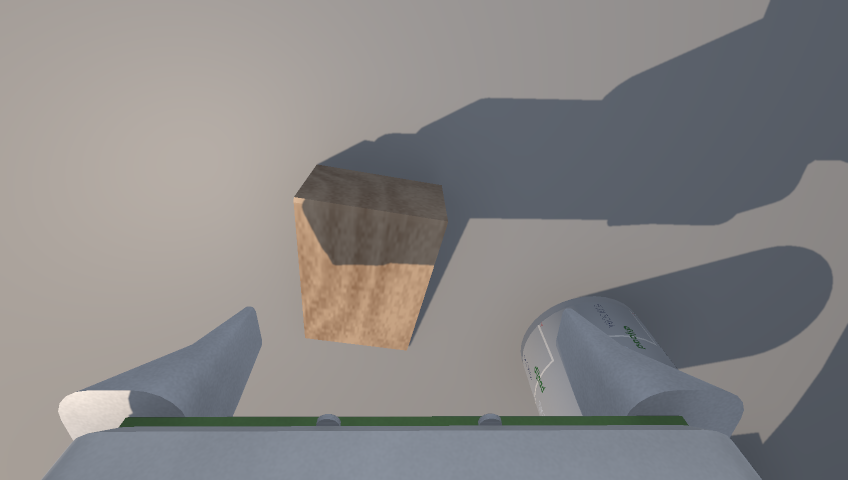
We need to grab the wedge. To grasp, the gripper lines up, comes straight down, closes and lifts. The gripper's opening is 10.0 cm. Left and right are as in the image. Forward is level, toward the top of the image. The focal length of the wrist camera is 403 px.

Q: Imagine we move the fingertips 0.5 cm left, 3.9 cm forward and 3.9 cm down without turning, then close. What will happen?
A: It slips out as the fingers close.

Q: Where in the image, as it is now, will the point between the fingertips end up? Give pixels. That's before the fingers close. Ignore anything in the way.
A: [395, 175]

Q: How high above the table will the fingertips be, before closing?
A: 2.3 cm

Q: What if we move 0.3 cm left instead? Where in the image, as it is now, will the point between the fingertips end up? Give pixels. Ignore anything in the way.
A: [402, 326]

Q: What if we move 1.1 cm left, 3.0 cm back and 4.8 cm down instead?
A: [390, 309]

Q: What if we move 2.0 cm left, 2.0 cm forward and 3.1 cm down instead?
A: [356, 231]

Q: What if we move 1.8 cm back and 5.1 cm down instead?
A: [412, 284]

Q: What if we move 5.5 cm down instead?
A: [411, 247]

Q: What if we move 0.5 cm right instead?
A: [425, 326]

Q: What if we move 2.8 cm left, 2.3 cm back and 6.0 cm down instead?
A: [355, 282]
